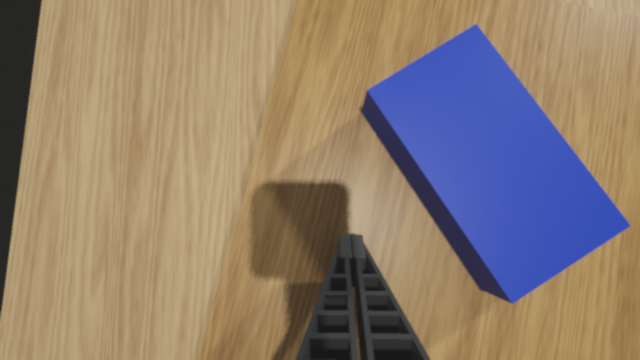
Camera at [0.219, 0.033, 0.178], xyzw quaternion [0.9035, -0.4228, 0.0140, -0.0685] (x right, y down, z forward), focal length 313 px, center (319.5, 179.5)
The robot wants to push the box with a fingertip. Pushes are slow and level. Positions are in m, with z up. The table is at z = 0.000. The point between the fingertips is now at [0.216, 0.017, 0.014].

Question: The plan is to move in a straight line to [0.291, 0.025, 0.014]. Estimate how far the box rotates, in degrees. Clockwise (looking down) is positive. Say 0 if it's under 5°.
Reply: 24

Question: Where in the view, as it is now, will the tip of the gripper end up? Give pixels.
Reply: [428, 128]

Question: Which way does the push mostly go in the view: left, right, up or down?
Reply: up
